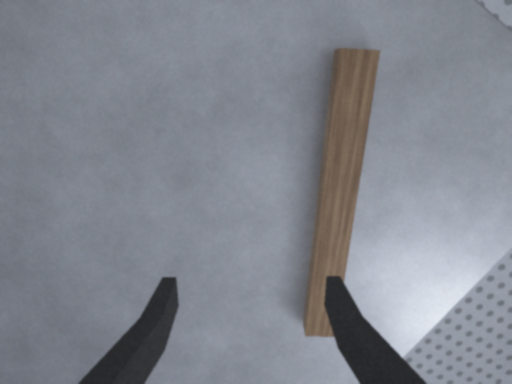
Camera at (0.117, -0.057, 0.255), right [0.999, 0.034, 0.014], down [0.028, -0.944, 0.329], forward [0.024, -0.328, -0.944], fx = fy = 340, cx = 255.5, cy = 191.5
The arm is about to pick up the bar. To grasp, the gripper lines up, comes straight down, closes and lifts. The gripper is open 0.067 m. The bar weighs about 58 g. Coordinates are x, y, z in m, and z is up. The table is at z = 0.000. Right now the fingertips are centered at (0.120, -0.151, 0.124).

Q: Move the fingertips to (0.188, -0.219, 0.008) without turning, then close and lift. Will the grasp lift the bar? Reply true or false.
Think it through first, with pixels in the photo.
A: Open fingertips: (290, 277) and (368, 277)
Their height above the table: 0.008 m
Way in: clear.
The fingers overlap it by 0.008 m from their tips.
Width at the pads: 0.026 m
Once gripped, the pads press on it head-on.
Weight: about 58 g
Center of mass: (335, 210), 0.062 m horizontally from the middle of where it's gripped
The pads can hold that.
Answer: true
